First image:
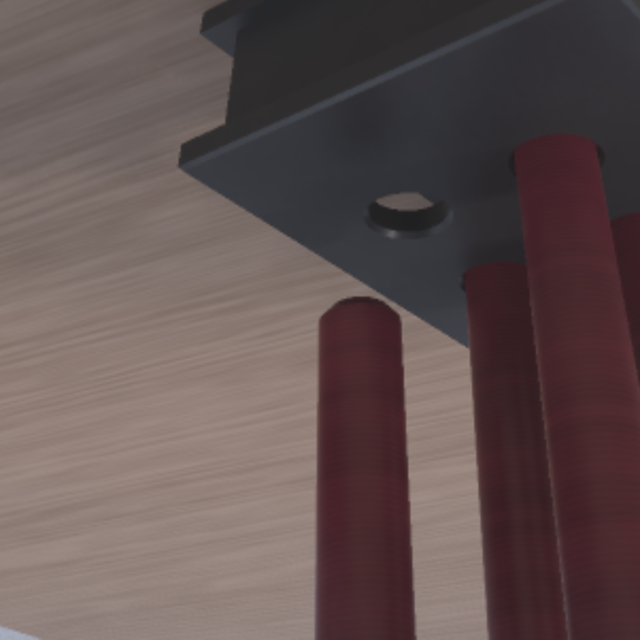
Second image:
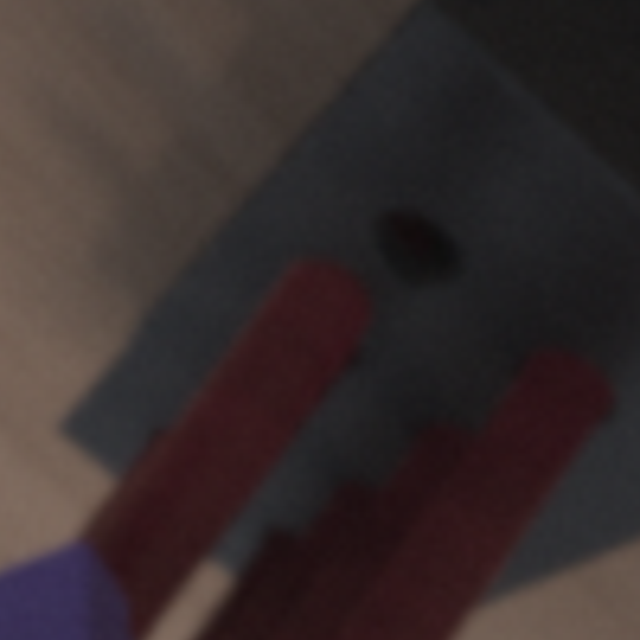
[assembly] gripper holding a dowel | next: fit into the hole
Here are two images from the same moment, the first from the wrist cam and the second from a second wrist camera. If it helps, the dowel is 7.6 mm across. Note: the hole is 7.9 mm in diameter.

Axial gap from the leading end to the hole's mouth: 9 mm
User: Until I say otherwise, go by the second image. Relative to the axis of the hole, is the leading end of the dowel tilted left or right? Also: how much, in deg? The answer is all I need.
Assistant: 1 degree left
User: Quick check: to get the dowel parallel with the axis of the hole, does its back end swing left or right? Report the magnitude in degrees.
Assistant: 1 degree left
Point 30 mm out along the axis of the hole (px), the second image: (214, 524)
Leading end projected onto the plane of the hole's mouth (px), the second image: (395, 207)
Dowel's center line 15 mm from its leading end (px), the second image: (234, 427)
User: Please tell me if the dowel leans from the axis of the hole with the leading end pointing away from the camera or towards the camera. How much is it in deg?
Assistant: 1 degree towards
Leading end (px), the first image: (359, 309)
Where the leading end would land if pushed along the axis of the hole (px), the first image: (361, 217)
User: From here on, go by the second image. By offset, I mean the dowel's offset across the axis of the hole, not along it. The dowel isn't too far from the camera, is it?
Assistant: No, it isn't.
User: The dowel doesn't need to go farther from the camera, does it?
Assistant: Yes, it does.
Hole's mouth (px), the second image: (413, 254)
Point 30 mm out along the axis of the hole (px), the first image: (416, 587)
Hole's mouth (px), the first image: (408, 216)
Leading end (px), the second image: (336, 285)
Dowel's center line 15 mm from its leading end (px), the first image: (362, 497)
